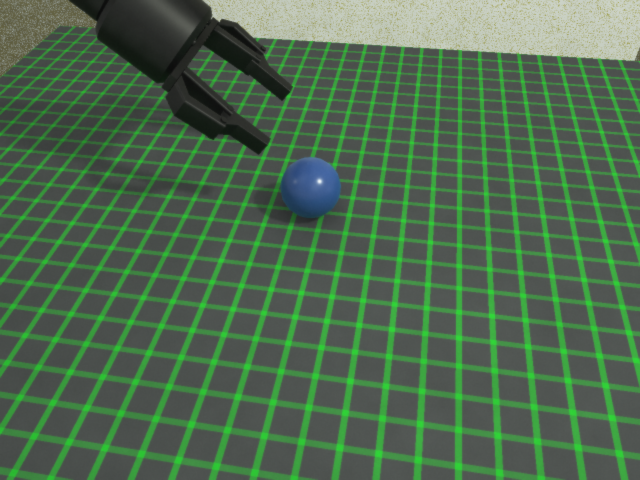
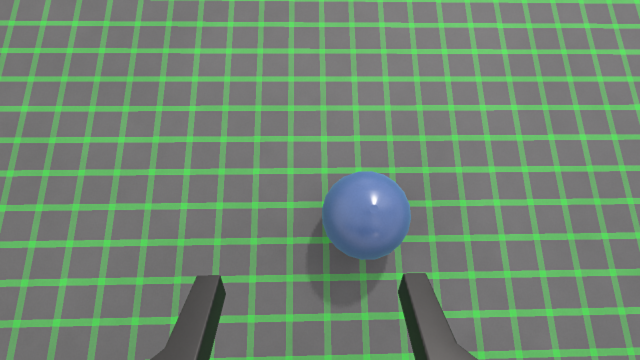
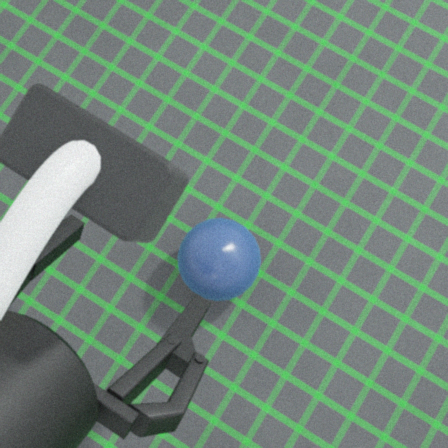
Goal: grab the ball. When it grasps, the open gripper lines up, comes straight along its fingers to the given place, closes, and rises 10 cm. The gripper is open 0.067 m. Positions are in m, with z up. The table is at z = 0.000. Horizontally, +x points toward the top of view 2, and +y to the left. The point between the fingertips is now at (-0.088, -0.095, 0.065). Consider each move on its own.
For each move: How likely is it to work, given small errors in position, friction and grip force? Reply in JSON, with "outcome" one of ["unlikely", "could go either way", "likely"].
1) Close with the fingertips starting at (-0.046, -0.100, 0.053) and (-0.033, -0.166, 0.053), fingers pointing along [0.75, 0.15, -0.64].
{"outcome": "unlikely"}
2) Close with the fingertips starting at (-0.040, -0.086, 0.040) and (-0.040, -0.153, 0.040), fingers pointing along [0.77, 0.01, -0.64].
{"outcome": "unlikely"}
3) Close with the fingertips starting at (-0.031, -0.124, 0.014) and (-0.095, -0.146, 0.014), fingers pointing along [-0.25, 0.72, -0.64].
{"outcome": "could go either way"}
